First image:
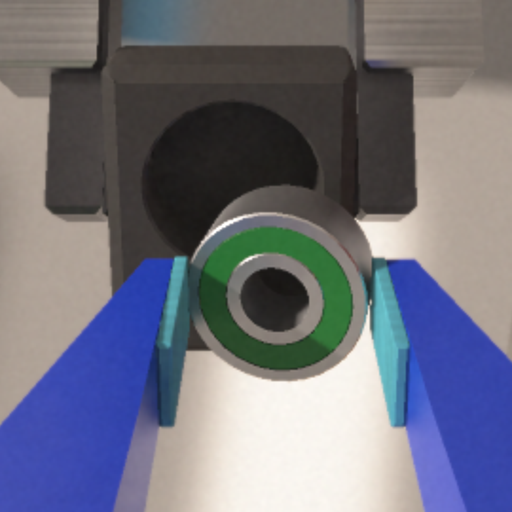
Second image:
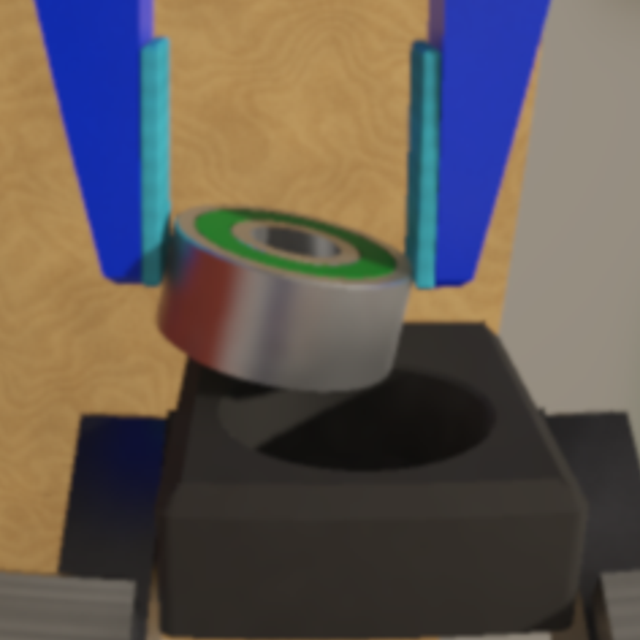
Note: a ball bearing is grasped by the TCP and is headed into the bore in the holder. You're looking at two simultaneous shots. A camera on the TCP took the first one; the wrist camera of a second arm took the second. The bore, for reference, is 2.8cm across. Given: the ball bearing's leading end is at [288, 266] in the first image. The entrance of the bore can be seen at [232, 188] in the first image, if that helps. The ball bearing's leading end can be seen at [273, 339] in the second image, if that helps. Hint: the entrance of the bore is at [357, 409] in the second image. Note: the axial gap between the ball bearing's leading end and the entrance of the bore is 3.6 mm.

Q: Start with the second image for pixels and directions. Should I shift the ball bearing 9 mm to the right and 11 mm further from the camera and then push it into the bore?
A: Not yet. That move goes the wrong way. Tilt the ball bearing's tail end 11.2 deg to the left, pivoting on its leading end. Move the ball bearing 9 mm to the right and 11 mm nearer to the camera. Then push it straight in.
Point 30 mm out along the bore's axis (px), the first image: [225, 271]
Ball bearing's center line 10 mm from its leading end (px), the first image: [276, 294]
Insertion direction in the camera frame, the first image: [0.00, -0.28, 0.96]
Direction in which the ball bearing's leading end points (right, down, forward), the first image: [0.19, -0.27, 0.94]
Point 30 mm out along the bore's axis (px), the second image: [365, 128]
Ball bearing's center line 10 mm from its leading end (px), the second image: [292, 257]
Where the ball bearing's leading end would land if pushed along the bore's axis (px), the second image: [273, 368]
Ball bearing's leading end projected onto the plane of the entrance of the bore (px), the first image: [287, 256]
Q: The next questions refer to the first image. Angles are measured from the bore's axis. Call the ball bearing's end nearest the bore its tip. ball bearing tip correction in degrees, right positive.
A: -11.2
